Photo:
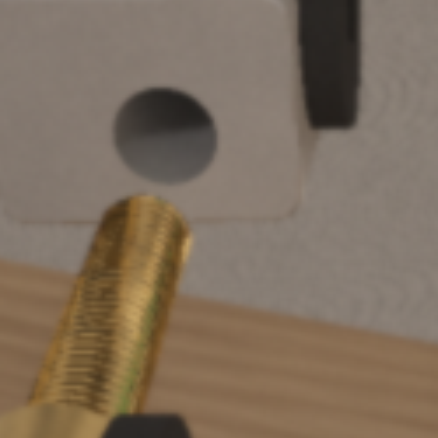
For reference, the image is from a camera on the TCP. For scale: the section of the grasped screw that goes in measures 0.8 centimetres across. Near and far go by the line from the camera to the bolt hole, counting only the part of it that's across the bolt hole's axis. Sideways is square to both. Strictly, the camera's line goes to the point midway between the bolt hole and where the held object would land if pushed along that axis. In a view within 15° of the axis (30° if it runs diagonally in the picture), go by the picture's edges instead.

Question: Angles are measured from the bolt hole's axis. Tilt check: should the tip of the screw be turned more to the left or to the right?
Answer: right

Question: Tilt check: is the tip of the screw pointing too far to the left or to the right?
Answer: left

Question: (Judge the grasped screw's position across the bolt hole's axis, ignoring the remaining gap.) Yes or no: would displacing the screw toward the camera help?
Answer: Yes

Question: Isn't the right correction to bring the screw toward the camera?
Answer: Yes
